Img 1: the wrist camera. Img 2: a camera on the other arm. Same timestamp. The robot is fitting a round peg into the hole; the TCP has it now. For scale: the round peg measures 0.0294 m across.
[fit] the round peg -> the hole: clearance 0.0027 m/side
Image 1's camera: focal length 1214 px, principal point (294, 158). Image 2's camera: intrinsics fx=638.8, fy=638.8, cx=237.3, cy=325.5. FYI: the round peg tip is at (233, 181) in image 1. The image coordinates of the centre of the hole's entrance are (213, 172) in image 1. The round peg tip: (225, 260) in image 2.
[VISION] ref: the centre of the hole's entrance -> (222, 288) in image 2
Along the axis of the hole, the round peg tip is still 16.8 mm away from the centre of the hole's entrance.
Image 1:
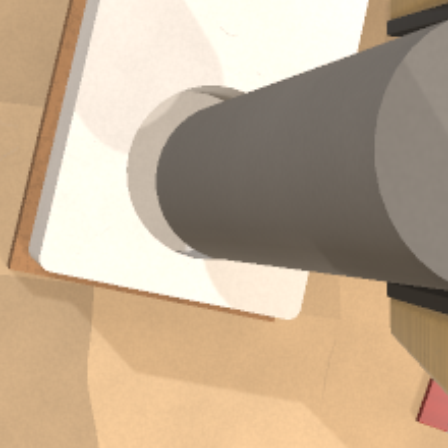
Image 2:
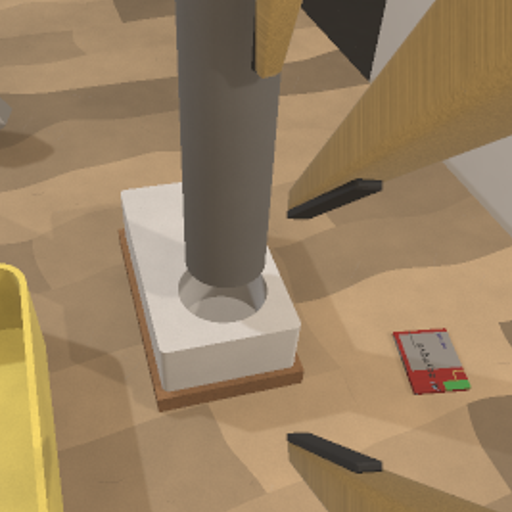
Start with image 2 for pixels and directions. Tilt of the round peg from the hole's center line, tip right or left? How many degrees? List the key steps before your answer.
Tip at (225, 260)
50 mm back along its center line: (228, 139)
If it were straight, that would be at (230, 143)
The difference has a component of 2.2 px left
At about 3.24 px/mm, that's 2.2 / 3.24 = 0.7 mm
Its tail end leans asin(0.7 / 50) = 1° that way, so its tip points right
Final answer: right, 1°
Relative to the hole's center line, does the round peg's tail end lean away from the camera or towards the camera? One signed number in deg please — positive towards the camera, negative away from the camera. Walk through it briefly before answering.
Tip at (225, 260)
50 mm back along its center line: (228, 139)
If it were straight, that would be at (230, 143)
The difference has a component of 4.2 px away from the camera
At about 1.89 px/mm, that's 4.2 / 1.89 = 2.2 mm
Its tail end leans asin(2.2 / 50) = 3° that way, so its tip points towards the camera
Final answer: -3
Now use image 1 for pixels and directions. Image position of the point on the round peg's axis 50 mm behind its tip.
(320, 172)
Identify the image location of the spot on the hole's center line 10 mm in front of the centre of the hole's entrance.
(225, 173)
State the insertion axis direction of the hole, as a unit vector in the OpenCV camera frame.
[-0.30, 0.00, 0.96]
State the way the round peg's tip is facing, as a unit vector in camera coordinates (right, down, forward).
[-0.30, 0.05, 0.95]
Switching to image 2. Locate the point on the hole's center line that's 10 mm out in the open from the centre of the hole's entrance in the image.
(223, 270)
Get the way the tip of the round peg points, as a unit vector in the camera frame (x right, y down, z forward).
[-0.03, 0.67, 0.74]
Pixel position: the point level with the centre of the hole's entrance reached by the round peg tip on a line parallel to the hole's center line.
(224, 291)
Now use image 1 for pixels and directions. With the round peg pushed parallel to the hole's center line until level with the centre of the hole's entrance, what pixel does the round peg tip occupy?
(212, 179)
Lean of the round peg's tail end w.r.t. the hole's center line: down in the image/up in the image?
up
